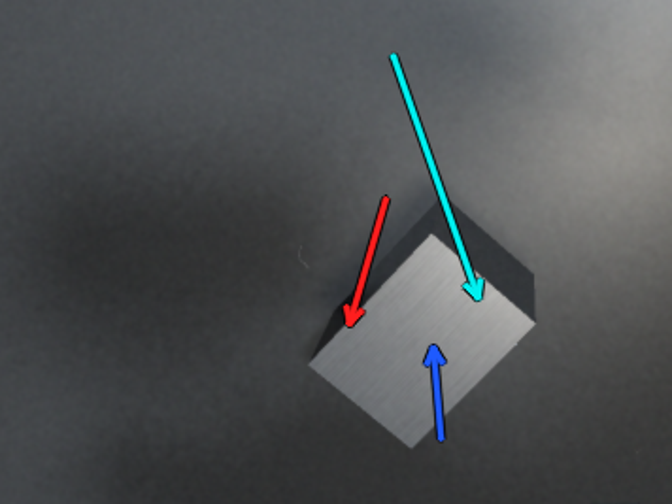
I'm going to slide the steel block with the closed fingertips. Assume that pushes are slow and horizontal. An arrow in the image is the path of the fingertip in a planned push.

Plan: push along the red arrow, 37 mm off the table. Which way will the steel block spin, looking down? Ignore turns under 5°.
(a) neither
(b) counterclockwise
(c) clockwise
b

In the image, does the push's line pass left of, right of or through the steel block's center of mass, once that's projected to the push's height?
Left of it

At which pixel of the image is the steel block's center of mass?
(427, 316)

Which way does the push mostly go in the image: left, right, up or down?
down
